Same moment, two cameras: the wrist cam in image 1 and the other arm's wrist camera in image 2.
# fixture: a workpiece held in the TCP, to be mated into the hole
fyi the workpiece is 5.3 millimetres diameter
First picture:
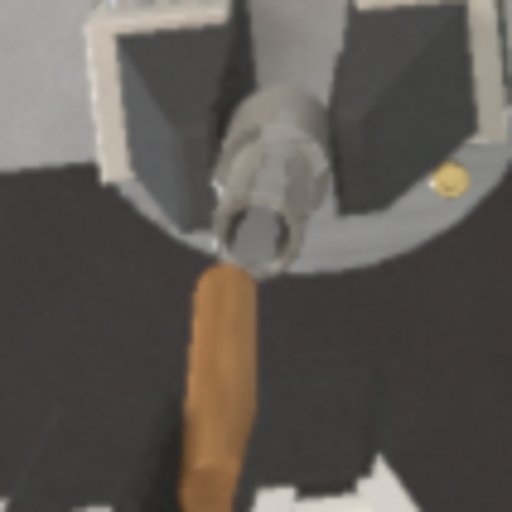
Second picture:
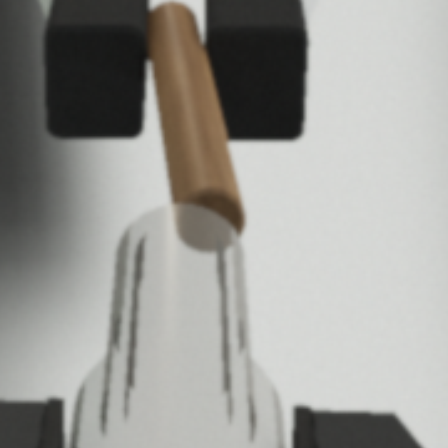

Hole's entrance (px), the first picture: (257, 236)
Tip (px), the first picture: (226, 291)
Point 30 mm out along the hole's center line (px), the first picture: (228, 350)
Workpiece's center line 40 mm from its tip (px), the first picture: (218, 469)
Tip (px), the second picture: (210, 222)
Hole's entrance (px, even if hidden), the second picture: (180, 259)
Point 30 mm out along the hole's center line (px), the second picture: (182, 95)
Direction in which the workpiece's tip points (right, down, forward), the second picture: [0.00, 0.37, -0.93]
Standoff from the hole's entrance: 9.5 mm
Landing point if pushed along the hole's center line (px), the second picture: (212, 285)
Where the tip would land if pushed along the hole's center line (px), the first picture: (236, 258)
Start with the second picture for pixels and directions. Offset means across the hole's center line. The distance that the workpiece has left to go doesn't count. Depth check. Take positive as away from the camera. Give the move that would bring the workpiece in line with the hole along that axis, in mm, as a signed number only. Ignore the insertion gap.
-1.9
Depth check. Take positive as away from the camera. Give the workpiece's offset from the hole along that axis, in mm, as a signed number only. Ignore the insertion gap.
+1.9
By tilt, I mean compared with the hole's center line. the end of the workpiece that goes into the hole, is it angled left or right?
right
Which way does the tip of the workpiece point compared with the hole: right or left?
Right
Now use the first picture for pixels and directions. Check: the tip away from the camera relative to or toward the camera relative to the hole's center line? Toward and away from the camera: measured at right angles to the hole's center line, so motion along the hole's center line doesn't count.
Away
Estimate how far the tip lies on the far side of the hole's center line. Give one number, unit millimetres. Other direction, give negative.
2.5
